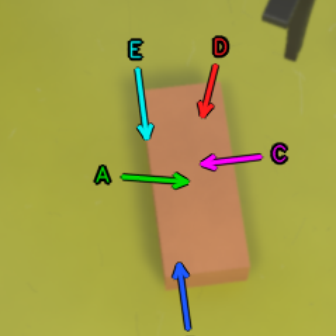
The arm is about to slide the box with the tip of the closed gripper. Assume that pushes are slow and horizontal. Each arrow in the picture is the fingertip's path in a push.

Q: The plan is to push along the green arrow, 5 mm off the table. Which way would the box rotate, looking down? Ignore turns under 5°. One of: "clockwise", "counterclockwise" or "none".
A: clockwise
